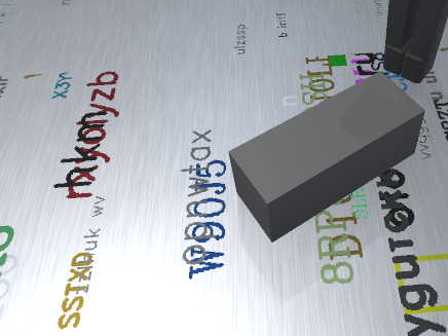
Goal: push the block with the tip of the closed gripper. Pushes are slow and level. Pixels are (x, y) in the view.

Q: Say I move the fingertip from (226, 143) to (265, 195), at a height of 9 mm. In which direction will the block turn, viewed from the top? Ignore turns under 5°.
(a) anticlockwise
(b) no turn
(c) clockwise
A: a

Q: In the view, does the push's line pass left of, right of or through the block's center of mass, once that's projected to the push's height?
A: Left of it

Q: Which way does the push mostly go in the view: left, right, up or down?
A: down
